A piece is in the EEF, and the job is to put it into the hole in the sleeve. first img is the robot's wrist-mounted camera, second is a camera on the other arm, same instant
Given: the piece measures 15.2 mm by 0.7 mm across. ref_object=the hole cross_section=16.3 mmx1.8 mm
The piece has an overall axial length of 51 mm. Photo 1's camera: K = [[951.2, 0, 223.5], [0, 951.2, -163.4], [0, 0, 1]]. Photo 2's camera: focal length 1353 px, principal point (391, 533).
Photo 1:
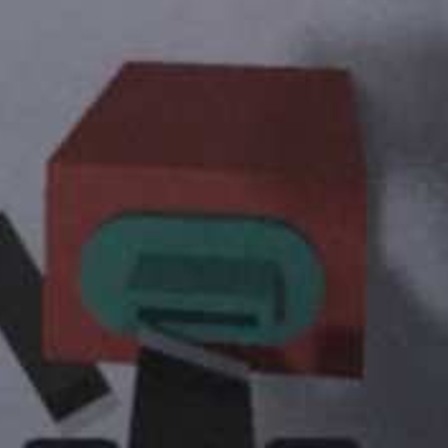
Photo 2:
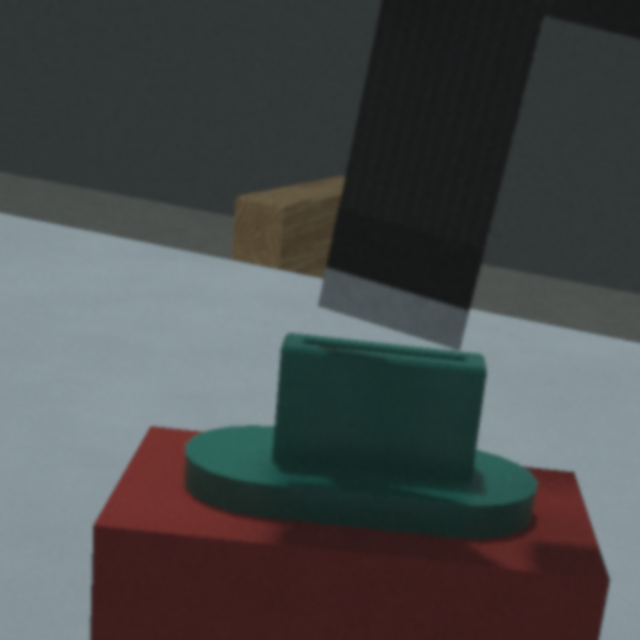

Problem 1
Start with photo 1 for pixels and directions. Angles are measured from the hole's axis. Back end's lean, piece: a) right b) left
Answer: a
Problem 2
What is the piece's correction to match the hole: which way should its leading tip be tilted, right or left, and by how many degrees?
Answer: Right, 6 degrees
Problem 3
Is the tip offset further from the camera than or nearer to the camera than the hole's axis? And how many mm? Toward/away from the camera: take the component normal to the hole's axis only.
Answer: 2.5 mm further
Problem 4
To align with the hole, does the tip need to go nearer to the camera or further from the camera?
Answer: nearer
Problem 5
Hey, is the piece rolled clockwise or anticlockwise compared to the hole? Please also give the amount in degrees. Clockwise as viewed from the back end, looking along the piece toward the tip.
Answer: 19° clockwise
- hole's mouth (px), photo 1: (197, 318)
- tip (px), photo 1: (194, 348)
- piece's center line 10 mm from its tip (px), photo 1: (194, 393)
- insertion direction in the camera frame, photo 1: [0.09, -0.01, 1.00]
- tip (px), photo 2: (388, 327)
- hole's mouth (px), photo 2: (385, 349)
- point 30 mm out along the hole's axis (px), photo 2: (419, 36)
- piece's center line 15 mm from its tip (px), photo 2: (422, 176)
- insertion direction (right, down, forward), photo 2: [-0.11, 0.92, 0.38]
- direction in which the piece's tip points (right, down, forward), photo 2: [-0.22, 0.90, 0.37]
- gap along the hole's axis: 2.9 mm
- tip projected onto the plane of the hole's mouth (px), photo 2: (384, 356)
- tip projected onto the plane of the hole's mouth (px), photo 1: (197, 337)
